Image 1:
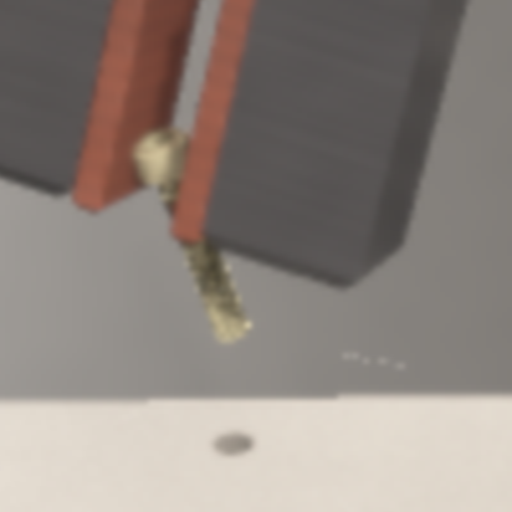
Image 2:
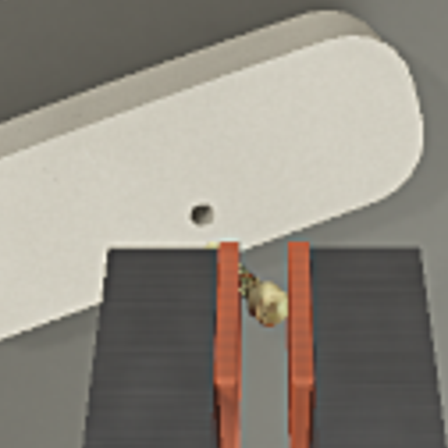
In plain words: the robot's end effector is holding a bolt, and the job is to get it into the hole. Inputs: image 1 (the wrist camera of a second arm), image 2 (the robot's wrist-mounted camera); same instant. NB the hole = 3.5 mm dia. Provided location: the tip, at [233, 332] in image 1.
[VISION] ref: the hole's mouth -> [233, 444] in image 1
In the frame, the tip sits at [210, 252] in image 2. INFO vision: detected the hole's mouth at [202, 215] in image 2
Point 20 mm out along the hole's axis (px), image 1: [215, 229]
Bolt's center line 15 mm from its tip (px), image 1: [169, 167]
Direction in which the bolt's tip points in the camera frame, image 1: [0.27, 0.79, 0.54]
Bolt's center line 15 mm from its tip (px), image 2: [265, 301]
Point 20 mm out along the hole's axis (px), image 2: [229, 286]
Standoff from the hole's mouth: 11 mm
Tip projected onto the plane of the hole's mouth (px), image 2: [196, 216]
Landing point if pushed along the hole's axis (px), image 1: [242, 445]

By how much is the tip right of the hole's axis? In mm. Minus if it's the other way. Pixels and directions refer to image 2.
-1

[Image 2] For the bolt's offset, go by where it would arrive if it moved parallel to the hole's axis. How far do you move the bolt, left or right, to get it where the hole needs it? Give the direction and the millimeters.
1 mm right

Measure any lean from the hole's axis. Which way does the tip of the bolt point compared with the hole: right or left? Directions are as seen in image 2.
Left

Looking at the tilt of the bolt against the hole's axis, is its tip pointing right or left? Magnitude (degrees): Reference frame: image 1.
Right, 15°

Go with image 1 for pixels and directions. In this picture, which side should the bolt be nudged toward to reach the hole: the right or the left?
It should be nudged toward the left.

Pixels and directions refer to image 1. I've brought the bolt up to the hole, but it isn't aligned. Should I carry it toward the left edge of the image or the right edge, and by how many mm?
The left edge, 1 mm
